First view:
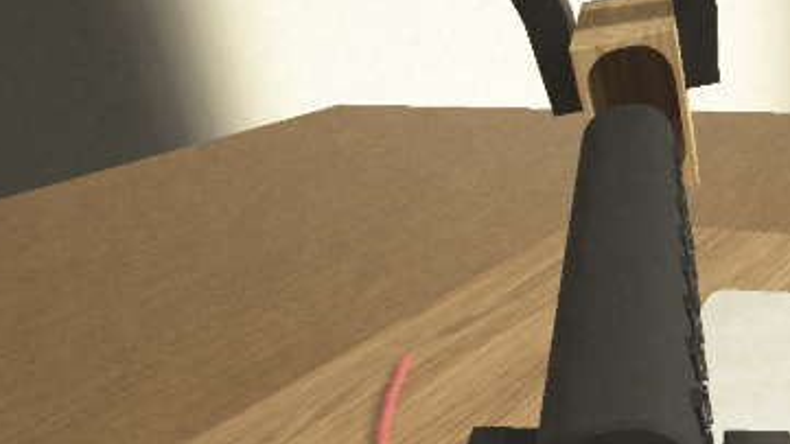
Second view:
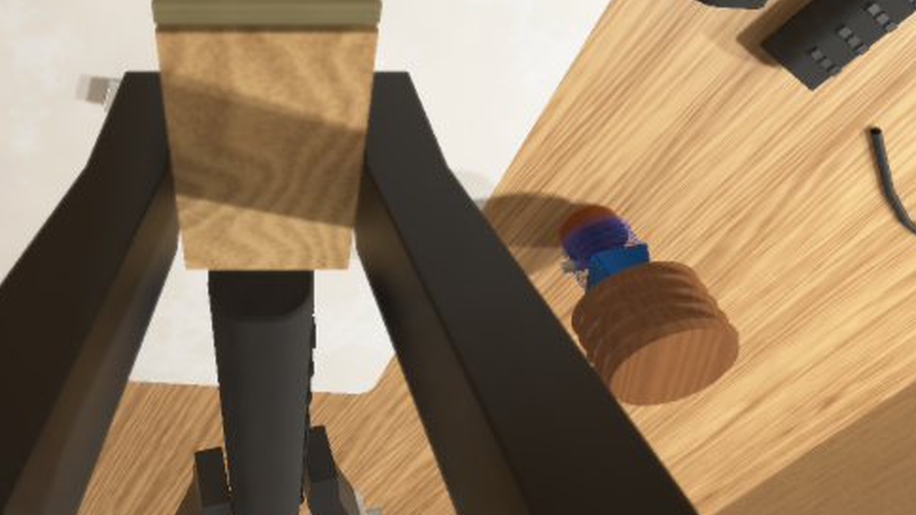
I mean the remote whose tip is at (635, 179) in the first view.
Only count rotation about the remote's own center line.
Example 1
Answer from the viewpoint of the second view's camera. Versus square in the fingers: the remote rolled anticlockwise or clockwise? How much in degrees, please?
Clockwise, 12°
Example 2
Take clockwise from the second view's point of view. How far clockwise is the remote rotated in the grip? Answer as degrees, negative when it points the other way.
+12
